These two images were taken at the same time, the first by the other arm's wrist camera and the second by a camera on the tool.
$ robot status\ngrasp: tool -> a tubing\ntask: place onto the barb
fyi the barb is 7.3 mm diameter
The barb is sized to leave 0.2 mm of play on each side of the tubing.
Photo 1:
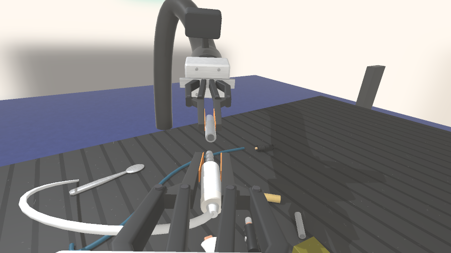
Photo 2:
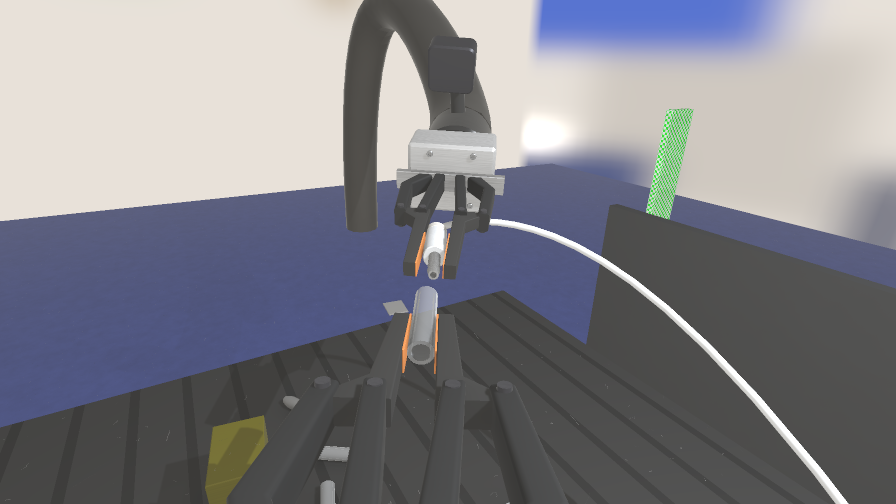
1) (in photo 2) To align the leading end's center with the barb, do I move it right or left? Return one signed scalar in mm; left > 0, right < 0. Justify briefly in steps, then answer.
Leading end at (426, 295), barb at (433, 275)
Gap along the axis ≈ 27.3 mm
Pushed straight on, it lands at (428, 271)
Its miss has a component of 4.7 px left
Scale that way ≈ 1.84 px/mm
Offset = 4.7 / 1.84 = 2.6 mm
Final answer: -2.6
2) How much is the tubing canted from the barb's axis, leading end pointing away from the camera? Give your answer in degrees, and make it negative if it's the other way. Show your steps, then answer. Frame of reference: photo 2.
If it were straight, the tubing would be seen about 29° from end-on
It's seen about 27° from end-on
Its back end leans 29 - 27 = 2° toward the camera, so its leading end points away from the camera
Final answer: 2
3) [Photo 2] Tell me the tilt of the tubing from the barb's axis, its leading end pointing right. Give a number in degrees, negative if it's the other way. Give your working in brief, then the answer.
Leading end at (426, 295)
30 mm back along its center line: (423, 327)
If it were straight, that would be at (423, 330)
The difference has a component of 0.4 px left
At about 2.37 px/mm, that's 0.4 / 2.37 = 0.2 mm
Its back end leans asin(0.2 / 30) = 0° that way
Final answer: 0
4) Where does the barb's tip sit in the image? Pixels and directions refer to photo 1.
(209, 153)
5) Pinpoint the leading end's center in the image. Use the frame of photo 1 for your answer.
(210, 137)
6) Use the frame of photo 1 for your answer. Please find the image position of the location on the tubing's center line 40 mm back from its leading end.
(209, 121)
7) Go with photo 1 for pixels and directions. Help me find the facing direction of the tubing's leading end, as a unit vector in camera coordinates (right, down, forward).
[0.09, 0.42, -0.90]
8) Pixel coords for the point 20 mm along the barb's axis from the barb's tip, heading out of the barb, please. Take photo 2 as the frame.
(432, 292)
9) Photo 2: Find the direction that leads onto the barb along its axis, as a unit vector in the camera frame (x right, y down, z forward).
[0.00, -0.40, 0.92]
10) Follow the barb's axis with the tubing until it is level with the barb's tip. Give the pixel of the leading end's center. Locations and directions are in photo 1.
(212, 151)
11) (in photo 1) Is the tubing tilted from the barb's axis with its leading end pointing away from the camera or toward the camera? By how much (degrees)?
away, 2°
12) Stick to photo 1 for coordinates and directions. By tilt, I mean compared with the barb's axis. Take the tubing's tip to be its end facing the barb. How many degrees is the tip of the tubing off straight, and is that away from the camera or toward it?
2°, away from the camera
